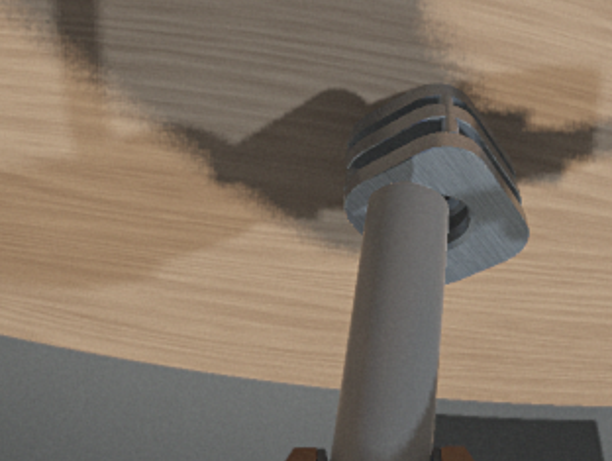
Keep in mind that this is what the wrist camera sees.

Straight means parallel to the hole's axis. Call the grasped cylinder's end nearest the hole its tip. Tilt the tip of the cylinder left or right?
Left
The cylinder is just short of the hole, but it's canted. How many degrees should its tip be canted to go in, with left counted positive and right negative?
+8°
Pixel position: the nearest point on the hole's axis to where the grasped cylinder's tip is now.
(438, 268)
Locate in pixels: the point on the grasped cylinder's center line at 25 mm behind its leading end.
(399, 288)
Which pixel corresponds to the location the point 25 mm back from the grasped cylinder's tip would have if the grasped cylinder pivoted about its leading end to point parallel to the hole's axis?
(413, 278)
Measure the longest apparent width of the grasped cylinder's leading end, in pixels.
65
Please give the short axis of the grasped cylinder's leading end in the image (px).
38
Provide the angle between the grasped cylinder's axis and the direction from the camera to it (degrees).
54
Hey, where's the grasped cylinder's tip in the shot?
(408, 201)
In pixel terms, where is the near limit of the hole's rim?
(432, 198)
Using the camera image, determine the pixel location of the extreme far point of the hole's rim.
(435, 249)
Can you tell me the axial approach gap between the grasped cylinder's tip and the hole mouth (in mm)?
17.3
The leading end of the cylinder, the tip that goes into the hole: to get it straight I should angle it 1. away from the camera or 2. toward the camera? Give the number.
1
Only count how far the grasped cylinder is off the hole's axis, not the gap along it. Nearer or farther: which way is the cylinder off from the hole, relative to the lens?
Nearer
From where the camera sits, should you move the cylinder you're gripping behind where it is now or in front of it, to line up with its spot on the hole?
Behind
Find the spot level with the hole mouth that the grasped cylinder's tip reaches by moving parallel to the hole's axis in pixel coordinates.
(406, 158)
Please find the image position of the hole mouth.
(433, 225)
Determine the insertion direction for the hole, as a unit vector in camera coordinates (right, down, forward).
[0.00, -0.73, 0.68]
